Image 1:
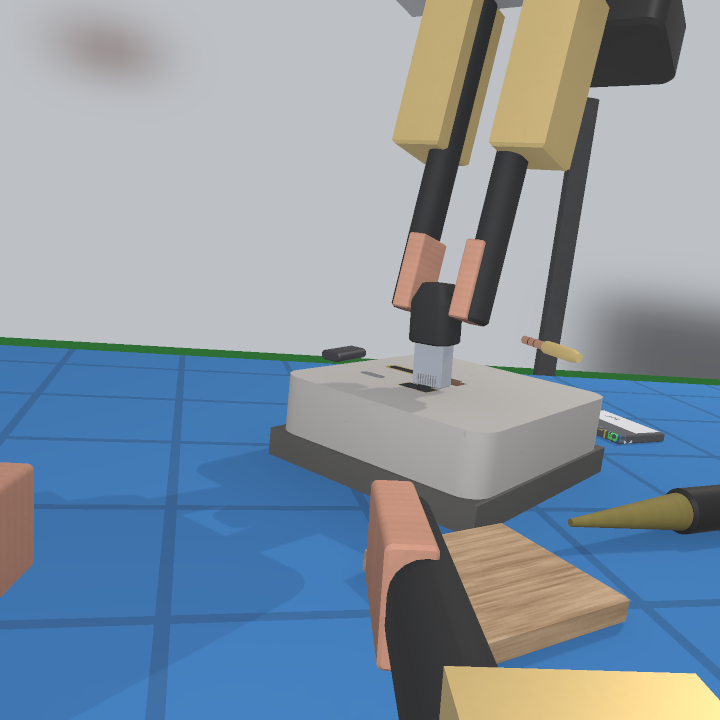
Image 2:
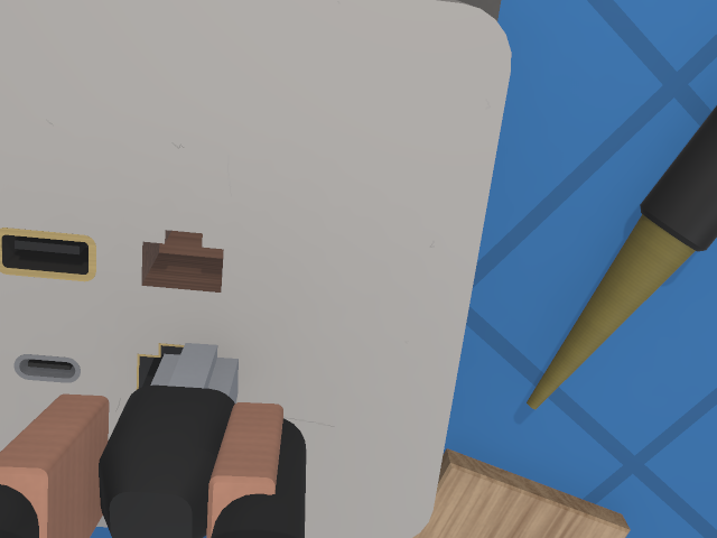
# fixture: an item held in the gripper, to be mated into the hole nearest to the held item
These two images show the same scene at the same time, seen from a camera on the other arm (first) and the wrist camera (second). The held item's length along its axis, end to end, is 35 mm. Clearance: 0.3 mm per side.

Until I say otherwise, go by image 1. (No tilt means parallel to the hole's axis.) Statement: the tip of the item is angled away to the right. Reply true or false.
true
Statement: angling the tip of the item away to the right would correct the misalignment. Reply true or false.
false
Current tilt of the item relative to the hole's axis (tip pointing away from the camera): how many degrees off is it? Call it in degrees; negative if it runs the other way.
1
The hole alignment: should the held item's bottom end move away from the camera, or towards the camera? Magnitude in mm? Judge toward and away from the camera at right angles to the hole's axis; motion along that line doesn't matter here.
Away, 0.3 mm
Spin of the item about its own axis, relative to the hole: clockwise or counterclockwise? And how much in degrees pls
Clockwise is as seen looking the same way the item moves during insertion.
Counterclockwise, 2°
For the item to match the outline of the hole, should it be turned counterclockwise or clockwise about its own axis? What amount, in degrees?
Clockwise, 2°
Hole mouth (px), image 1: (417, 387)
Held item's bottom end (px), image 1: (431, 384)
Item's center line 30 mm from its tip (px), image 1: (437, 298)
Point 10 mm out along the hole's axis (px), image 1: (421, 359)
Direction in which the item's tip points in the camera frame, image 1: [-0.05, 0.98, 0.20]
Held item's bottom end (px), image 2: (201, 373)
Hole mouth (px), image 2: (177, 379)
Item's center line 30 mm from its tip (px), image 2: (160, 495)
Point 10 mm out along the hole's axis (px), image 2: (166, 411)
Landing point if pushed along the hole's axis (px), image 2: (203, 368)
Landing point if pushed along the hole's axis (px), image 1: (430, 389)
